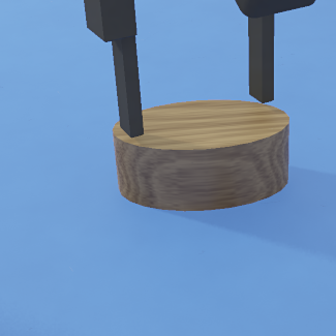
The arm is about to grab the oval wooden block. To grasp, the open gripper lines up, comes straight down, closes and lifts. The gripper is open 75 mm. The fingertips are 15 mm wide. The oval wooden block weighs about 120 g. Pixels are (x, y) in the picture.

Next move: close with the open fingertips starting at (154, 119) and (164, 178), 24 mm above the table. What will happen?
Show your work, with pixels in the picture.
Way in: clear.
The fingers overlap it by 15 mm from their tips.
Width at the pads: 59 mm
Once gripped, the pads press on it about 15° from head-on.
Weight: about 120 g
Center of mass: (202, 153), 25 mm horizontally from the middle of where it's gripped
The pads can hold that.
Answer: It's held firmly, and lifts cleanly.
